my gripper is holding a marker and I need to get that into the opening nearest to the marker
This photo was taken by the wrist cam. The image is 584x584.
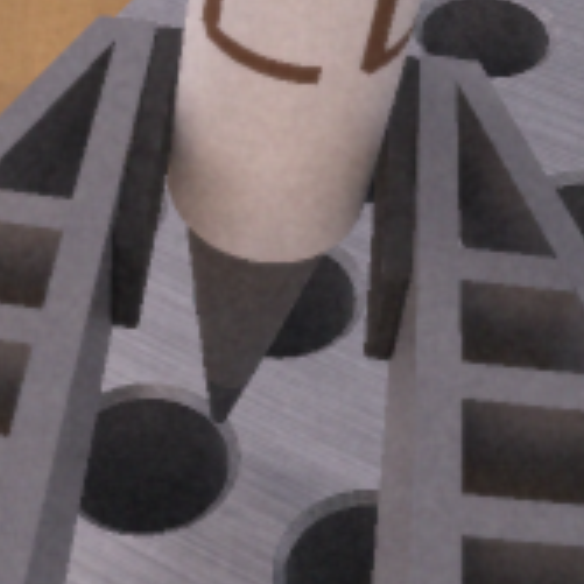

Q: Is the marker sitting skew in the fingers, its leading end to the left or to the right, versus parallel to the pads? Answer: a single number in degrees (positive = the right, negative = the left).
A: -3
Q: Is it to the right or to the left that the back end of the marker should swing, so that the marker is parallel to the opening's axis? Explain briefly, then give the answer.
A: Leading end at (218, 415)
30 mm back along its center line: (260, 211)
If it were straight, that would be at (207, 172)
The difference has a component of 48.7 px to the right
At about 13.69 px/mm, that's 48.7 / 13.69 = 3.6 mm
Its back end leans asin(3.6 / 30) = 7° that way, so its leading end points to the left
So: Left
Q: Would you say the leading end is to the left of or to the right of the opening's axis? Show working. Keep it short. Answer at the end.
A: Leading end at (218, 415), opening at (145, 457)
Gap along the axis ≈ 4.3 mm
Pushed straight in, it lands at (220, 444)
Its miss has a component of 75.6 px to the right
Scale that way ≈ 11.28 px/mm
Offset = 75.6 / 11.28 = 6.7 mm
So: Right
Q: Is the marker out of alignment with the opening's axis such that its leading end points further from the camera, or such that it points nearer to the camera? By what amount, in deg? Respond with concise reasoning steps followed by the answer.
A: If it were straight, the marker would be seen about 37° from end-on
It's seen about 30° from end-on
Its back end leans 37 - 30 = 7° nearer to the camera, so its leading end points further from the camera
So: 7° further
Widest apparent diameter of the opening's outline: 167 px
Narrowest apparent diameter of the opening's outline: 134 px
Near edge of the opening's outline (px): (149, 526)
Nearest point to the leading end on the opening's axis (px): (142, 428)
